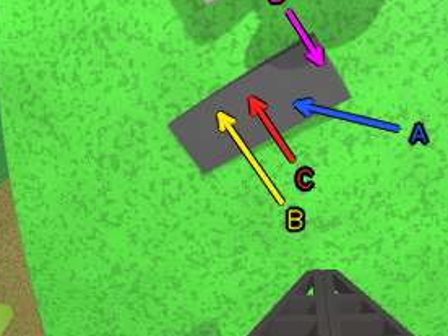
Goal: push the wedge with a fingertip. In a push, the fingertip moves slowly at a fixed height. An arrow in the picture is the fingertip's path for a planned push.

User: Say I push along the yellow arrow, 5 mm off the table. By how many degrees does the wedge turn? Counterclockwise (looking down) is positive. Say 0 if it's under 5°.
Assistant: -28
